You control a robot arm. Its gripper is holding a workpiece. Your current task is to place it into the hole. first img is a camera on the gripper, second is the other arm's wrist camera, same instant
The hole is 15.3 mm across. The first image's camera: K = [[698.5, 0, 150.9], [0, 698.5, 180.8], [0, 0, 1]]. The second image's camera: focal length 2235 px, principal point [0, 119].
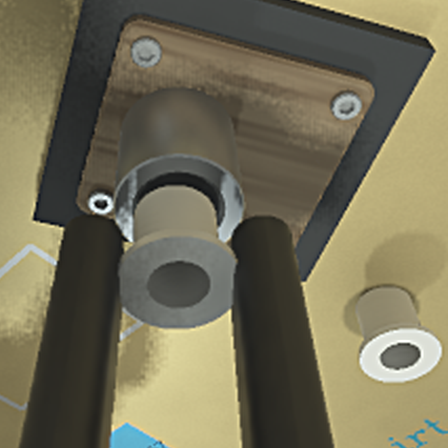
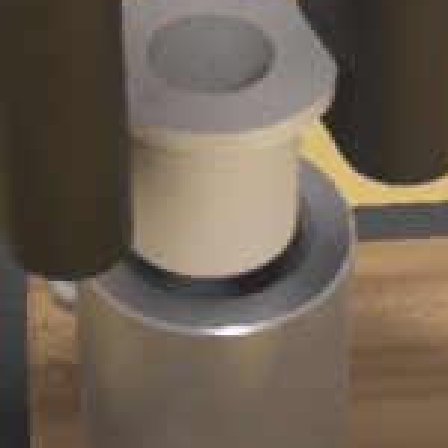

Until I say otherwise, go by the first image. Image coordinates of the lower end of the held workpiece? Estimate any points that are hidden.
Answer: [174, 219]
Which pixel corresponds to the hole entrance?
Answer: [178, 210]
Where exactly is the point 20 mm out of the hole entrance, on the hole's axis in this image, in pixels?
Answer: [180, 286]
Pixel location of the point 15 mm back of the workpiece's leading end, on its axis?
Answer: [178, 274]
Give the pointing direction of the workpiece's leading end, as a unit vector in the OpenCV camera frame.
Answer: [-0.01, -0.56, 0.83]
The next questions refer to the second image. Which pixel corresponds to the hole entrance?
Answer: [212, 226]
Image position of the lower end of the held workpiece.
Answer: [206, 215]
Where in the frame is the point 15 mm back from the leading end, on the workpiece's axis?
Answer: [209, 77]
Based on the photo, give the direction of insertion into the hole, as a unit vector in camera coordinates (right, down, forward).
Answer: [0.07, 0.75, 0.66]
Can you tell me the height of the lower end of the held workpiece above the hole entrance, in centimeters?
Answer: 0.21 cm
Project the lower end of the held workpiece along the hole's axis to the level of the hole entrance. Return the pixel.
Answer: [206, 232]
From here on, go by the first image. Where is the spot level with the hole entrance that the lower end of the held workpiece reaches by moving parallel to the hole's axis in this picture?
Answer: [174, 212]
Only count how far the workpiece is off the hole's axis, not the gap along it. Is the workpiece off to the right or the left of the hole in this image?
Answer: The left
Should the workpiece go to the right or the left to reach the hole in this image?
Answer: The right
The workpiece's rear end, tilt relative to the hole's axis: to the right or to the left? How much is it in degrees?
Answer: right, 2°
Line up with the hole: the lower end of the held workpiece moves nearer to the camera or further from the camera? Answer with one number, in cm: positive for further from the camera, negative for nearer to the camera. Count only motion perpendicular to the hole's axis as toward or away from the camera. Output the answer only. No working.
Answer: -0.05
